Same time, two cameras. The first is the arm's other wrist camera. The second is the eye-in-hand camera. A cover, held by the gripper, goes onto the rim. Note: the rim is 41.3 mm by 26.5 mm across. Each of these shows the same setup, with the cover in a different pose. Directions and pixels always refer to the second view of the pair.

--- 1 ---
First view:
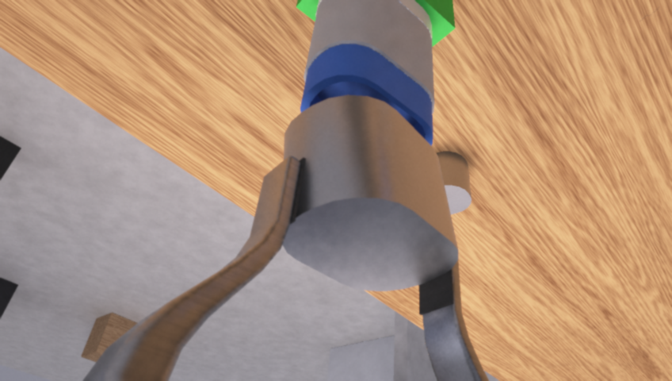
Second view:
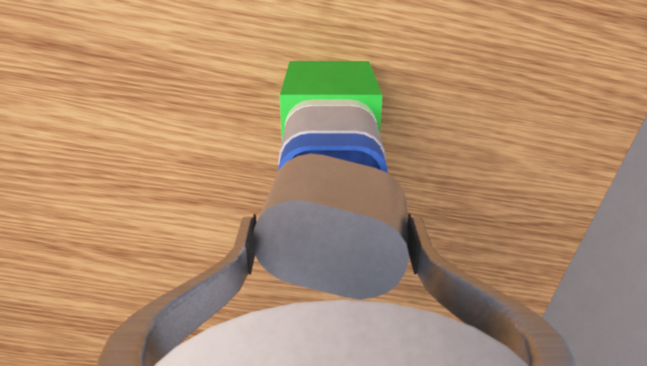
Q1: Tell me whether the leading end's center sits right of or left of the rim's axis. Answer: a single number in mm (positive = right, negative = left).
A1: 2
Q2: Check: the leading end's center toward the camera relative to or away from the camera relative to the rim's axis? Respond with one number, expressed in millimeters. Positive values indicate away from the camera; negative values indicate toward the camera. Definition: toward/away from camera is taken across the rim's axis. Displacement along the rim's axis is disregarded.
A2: 2
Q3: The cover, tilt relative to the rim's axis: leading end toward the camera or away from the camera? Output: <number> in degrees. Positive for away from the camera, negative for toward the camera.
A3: -3
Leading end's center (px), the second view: (338, 200)

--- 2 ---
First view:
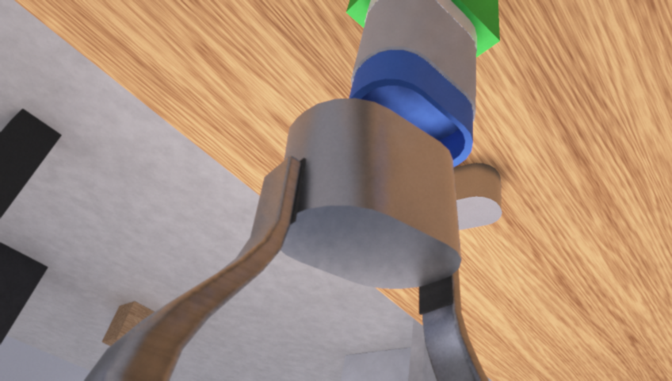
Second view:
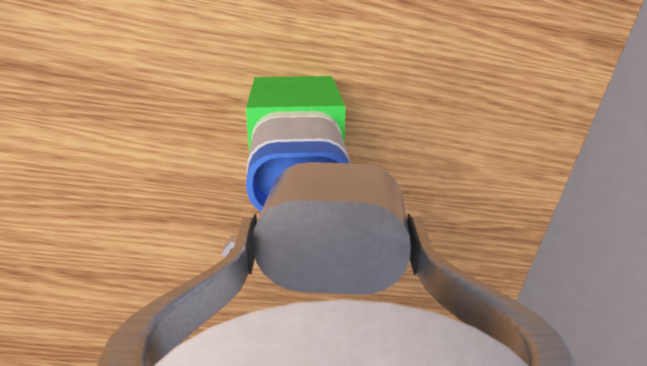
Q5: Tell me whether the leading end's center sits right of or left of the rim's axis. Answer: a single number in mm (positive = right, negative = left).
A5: 12
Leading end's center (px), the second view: (335, 204)

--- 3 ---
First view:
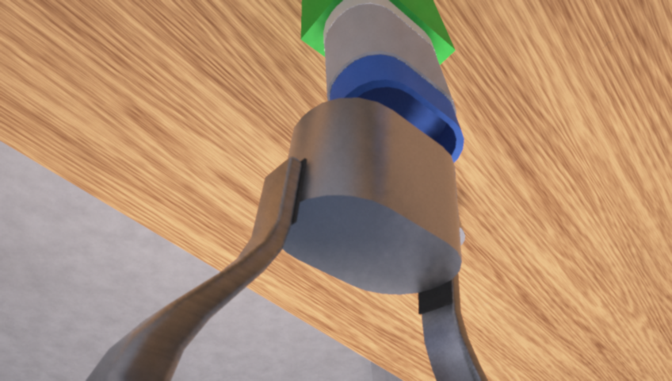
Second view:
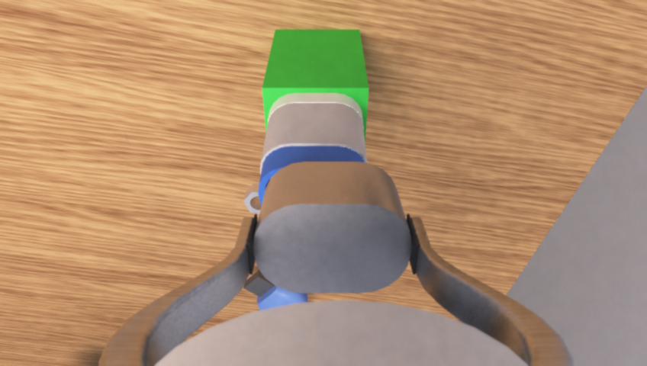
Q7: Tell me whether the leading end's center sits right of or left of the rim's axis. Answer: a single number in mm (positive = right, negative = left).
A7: 6
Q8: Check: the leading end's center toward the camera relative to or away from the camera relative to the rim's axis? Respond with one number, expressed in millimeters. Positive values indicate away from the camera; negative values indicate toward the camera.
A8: -5
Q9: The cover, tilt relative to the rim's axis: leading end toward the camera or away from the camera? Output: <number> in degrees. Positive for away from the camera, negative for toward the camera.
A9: 12
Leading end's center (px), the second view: (331, 202)

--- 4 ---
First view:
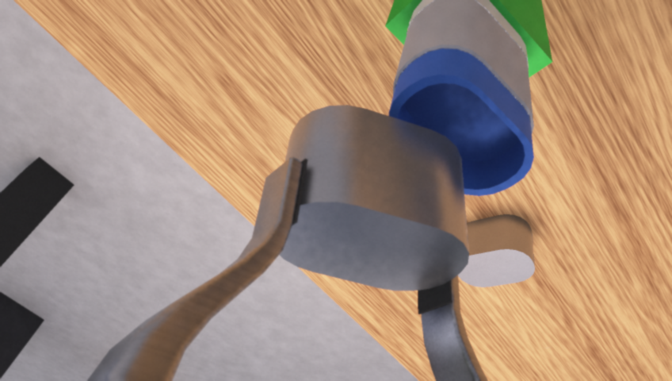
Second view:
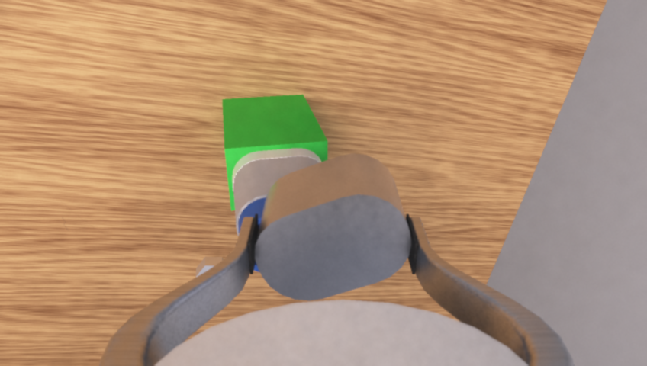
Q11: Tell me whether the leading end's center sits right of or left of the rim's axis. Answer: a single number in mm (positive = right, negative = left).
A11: 17
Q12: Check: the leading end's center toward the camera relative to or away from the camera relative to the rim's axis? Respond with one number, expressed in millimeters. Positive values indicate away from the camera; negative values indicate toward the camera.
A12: -15
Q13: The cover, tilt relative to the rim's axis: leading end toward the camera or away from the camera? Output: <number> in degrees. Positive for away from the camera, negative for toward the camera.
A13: 5
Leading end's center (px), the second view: (331, 202)
